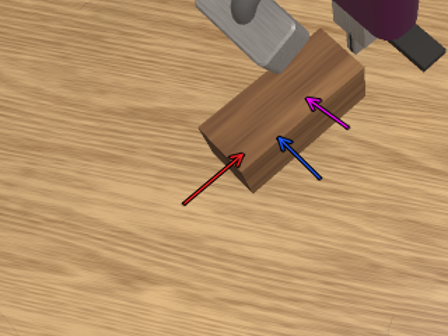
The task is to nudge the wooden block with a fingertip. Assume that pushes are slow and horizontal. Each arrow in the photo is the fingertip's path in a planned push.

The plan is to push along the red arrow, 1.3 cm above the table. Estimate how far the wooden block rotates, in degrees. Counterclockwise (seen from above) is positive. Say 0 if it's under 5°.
0
